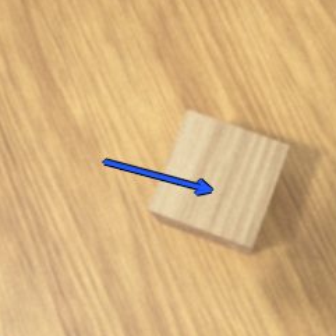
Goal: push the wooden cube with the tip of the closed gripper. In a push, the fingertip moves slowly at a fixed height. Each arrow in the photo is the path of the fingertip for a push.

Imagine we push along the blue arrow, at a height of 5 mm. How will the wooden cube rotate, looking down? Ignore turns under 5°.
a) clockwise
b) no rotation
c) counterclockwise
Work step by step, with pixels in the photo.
The push goes from [105, 161] to [209, 189].
In the photo, it goes mostly right.
The center of mass is at [219, 187]. Projected to the push's height, it's at [220, 194].
The push's line passes through the center of mass.
Pushing right, through the center of mass, slides it with almost no turn.
Answer: b
